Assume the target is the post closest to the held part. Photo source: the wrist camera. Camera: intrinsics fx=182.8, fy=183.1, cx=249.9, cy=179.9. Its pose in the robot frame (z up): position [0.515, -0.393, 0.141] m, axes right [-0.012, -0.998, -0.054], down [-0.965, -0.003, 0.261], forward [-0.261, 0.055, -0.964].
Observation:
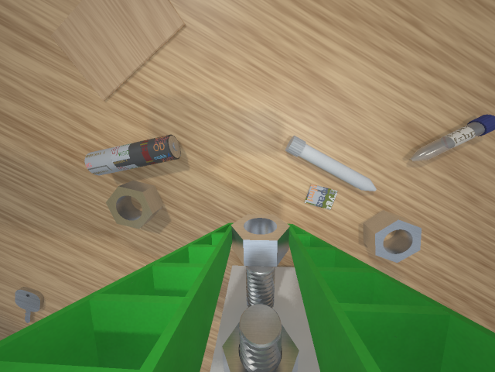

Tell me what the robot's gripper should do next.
It's lined up and straight, so push it straight on.

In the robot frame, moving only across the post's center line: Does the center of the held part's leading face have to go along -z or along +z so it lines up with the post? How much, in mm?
0.0 mm

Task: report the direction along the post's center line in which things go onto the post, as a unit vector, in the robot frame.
[-1.00, 0.00, 0.00]
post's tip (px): (260, 262)
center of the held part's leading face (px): (260, 249)
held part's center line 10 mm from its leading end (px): (260, 235)
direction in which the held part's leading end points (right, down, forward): [0.01, 0.97, 0.26]
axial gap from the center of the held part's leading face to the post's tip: 10.3 mm
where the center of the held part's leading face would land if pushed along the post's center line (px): (260, 262)
